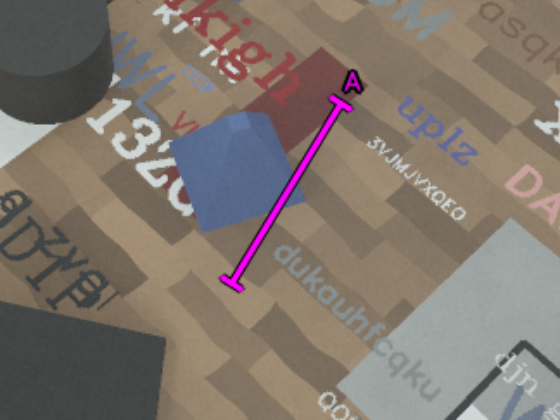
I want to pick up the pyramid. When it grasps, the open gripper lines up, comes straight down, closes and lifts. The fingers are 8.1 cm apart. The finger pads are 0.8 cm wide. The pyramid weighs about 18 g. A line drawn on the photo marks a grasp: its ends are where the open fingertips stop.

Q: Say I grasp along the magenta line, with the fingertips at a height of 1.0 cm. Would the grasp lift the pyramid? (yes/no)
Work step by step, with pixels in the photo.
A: Open fingertips: (231, 283) and (340, 103)
Way in: clear.
The fingers overlap it by 0.3 cm from their tips.
They meet a corner or a slope.
That's too steep for friction to hold.
Answer: no
